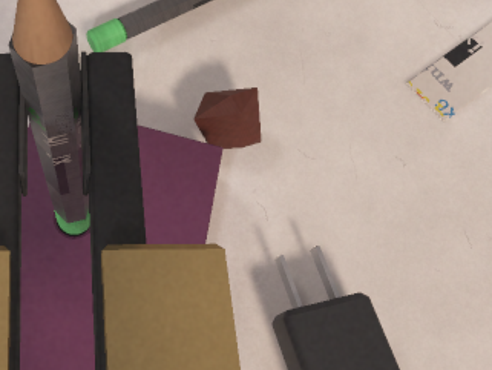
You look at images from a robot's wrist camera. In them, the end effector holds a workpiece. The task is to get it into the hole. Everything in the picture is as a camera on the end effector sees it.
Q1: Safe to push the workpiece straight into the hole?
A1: No. Swing the workpiece's rear end 2° right, pivoting on its leading end. Shift the workpiece 5.3 mm up in the image. Then guide it straight in.

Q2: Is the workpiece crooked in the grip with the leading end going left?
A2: No

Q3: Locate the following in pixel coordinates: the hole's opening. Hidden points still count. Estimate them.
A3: x=73, y=217

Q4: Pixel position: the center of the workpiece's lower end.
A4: x=74, y=216

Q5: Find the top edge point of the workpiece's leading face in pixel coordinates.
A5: x=74, y=202

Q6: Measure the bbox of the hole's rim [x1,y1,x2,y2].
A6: [56, 200, 91, 236]

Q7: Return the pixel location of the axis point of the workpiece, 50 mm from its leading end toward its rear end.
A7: x=65, y=168

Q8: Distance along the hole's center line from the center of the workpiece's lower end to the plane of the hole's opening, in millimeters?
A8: Unclear from nearly end-on: roughly 9 to 34 mm. A side view would help.

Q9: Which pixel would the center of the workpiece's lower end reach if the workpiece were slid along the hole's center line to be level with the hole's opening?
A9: x=74, y=234
